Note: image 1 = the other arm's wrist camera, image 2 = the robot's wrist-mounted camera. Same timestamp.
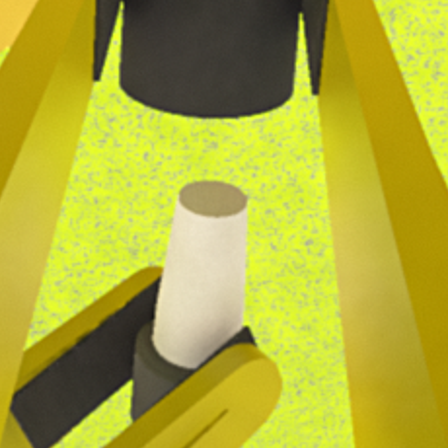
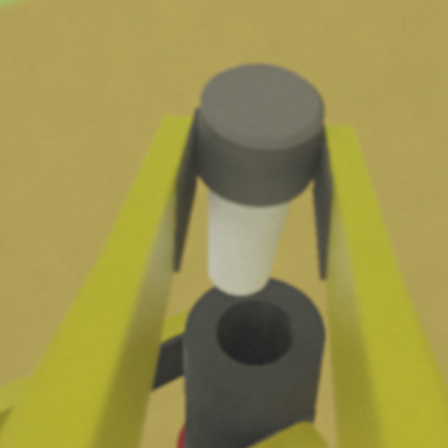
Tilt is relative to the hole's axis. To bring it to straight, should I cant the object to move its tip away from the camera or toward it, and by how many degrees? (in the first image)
Tip away from the camera, 3°
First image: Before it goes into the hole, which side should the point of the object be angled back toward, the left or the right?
It should be angled back toward the left.
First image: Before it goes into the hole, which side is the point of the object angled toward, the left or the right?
It's angled toward the right.
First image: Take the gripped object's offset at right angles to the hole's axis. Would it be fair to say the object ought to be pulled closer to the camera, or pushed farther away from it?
pushed
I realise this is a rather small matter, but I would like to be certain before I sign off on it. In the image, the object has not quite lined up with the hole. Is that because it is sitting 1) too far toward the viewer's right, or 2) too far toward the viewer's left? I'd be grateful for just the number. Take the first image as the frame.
1
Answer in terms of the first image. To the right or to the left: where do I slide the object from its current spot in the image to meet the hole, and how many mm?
To the left, 1.8 mm
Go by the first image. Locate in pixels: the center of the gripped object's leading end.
(212, 198)
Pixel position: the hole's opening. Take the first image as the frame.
(206, 82)
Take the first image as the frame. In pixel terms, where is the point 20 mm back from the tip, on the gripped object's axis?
(197, 334)
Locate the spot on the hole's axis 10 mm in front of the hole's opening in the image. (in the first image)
(201, 157)
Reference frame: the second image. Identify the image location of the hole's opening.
(255, 331)
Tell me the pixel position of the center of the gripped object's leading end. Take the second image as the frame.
(239, 270)
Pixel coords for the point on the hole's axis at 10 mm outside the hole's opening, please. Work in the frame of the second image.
(258, 290)
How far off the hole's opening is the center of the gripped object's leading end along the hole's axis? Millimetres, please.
14.3 mm
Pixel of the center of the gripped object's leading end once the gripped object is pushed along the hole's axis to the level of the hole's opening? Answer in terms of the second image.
(236, 330)
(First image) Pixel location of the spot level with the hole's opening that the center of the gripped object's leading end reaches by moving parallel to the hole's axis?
(221, 90)
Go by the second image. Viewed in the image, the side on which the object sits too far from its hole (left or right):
Left
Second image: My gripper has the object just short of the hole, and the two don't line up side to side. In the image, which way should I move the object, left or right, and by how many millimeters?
Right, 2.9 mm
